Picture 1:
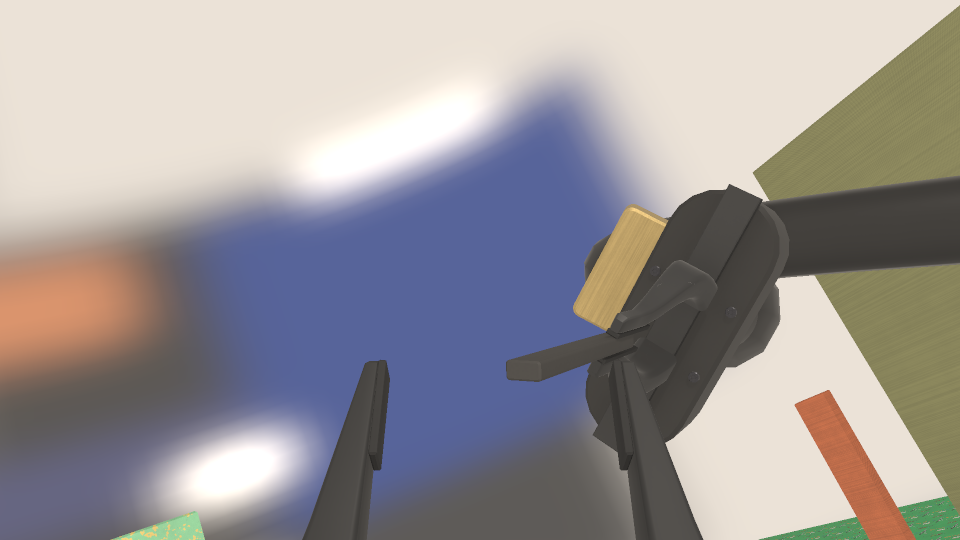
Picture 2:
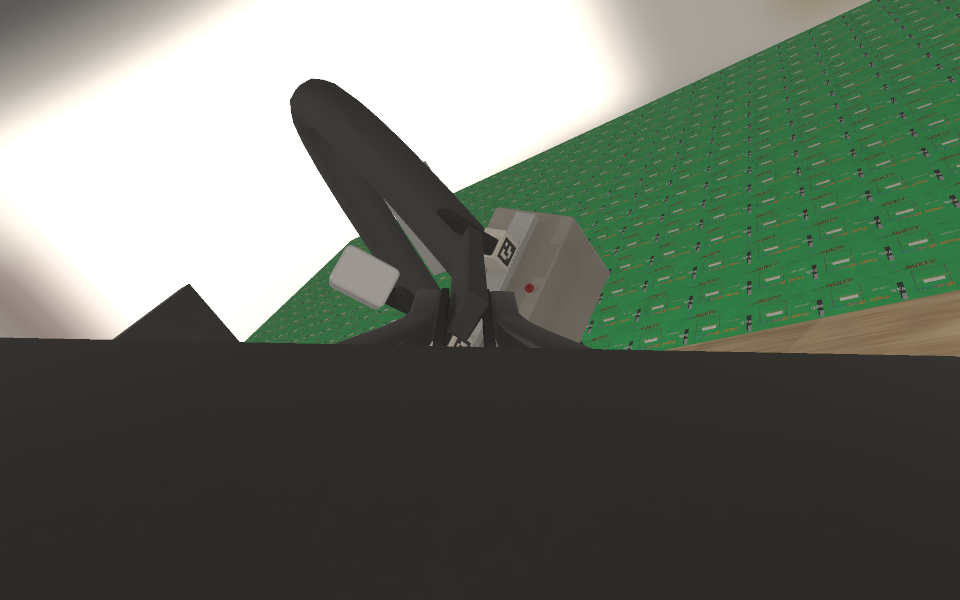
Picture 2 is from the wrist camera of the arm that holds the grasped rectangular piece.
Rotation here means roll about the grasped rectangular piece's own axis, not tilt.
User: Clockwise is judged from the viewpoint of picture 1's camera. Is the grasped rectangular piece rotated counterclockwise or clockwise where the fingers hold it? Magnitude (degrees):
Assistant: 29° counterclockwise
